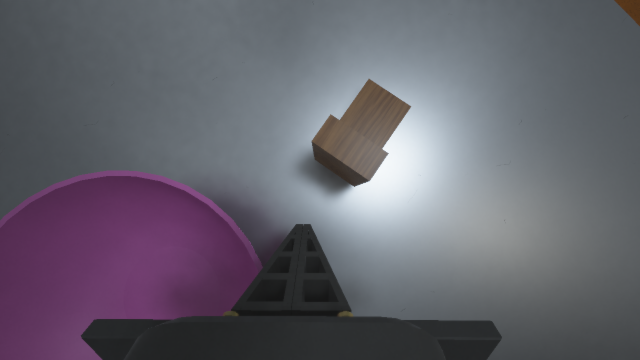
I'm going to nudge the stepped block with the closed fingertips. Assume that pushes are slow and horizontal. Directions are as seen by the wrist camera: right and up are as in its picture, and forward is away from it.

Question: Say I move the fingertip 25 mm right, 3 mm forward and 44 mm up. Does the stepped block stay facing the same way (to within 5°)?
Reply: Yes.
